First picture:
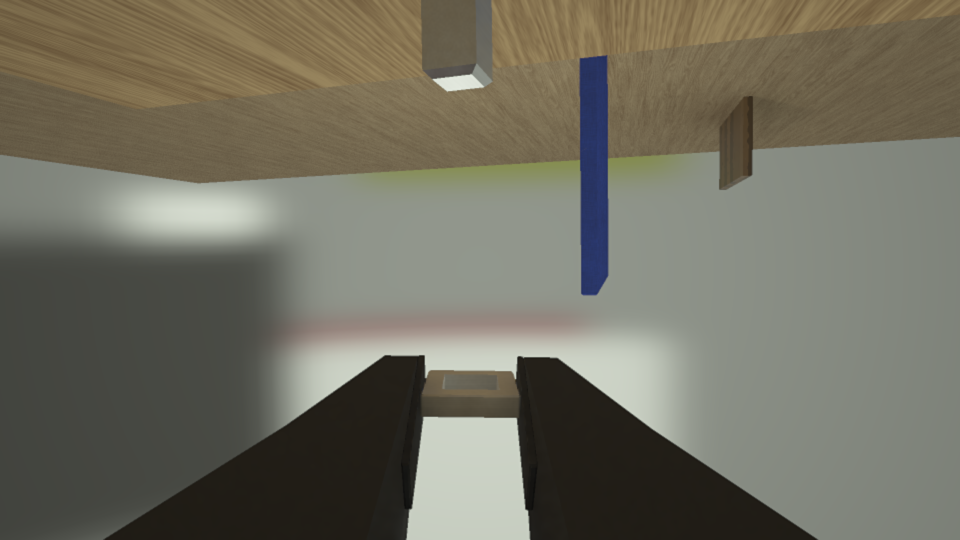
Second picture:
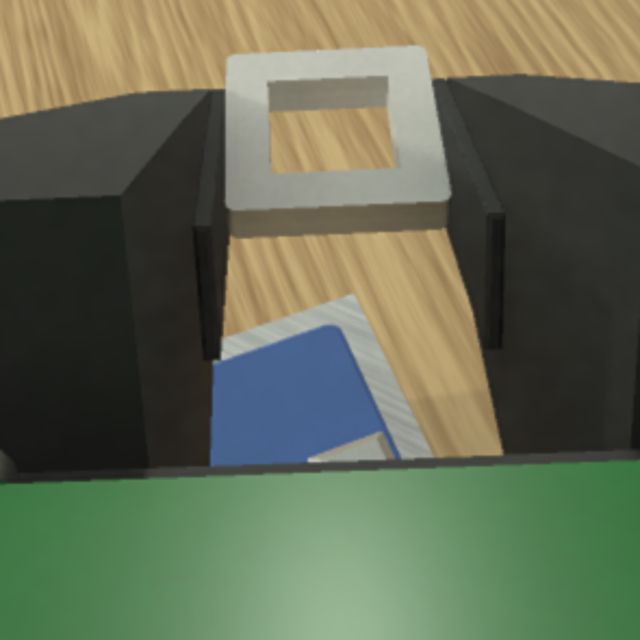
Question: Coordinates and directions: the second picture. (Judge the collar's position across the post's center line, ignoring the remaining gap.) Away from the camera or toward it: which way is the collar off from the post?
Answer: away
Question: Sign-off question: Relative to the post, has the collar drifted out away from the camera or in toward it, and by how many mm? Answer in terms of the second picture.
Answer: Out away from the camera, 3.4 mm
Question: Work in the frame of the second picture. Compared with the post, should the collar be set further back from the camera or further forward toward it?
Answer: Further forward
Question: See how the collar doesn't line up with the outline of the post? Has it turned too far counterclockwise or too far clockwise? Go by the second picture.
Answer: clockwise
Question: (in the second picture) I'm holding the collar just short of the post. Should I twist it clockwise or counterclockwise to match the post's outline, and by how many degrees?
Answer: Counterclockwise, 18.1 degrees.
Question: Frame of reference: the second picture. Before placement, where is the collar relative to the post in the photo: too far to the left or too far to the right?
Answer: It's too far to the left.
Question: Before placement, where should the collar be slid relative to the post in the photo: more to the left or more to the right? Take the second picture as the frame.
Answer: It should be slid more to the right.
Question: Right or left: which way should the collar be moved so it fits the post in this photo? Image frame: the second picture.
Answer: right
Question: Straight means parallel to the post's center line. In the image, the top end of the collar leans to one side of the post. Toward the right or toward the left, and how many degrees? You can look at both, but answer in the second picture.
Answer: Toward the right, 1.8°
